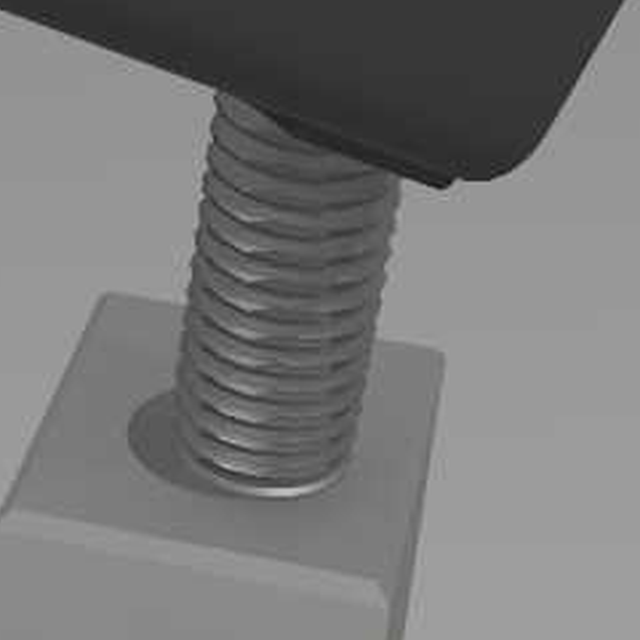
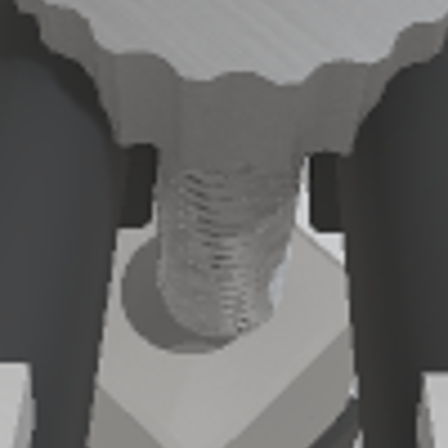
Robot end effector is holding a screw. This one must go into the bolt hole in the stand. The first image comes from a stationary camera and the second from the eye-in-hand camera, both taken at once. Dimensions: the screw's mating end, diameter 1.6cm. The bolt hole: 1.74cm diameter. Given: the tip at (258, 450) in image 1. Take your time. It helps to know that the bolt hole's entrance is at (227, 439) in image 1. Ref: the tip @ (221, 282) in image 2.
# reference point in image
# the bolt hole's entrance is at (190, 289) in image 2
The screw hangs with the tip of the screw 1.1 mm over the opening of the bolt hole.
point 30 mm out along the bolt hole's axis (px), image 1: (258, 131)
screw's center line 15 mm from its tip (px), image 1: (282, 300)
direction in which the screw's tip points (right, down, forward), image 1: [-0.07, 0.87, 0.49]
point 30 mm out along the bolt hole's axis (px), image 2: (185, 179)
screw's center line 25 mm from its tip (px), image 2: (227, 184)
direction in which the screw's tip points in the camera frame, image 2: [-0.03, 0.63, 0.77]
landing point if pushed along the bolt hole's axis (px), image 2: (221, 286)
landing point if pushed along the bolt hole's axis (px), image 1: (257, 461)

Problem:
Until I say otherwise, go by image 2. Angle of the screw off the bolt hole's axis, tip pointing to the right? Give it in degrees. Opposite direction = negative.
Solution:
-1

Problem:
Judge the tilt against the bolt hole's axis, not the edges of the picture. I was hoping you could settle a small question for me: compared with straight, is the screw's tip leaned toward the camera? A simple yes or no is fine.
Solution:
Yes

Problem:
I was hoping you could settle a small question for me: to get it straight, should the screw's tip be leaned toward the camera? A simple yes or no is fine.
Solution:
No

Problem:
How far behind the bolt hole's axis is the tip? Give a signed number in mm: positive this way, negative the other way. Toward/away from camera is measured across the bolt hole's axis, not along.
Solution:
0.5

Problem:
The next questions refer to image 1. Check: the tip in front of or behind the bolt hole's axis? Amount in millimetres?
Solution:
2.7 mm in front

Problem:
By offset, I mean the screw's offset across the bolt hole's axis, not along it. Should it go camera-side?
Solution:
No.
